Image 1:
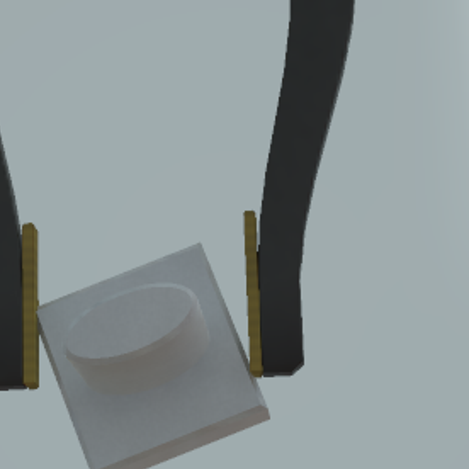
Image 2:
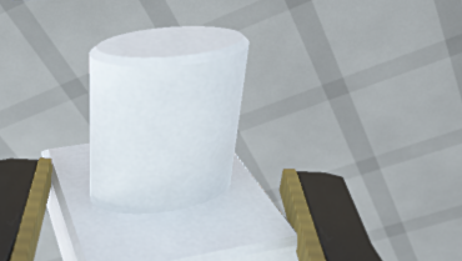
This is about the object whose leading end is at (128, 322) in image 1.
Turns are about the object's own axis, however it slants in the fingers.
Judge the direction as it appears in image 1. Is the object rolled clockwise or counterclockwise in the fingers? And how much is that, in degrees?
counterclockwise, 19.2°
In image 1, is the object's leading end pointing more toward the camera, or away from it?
toward
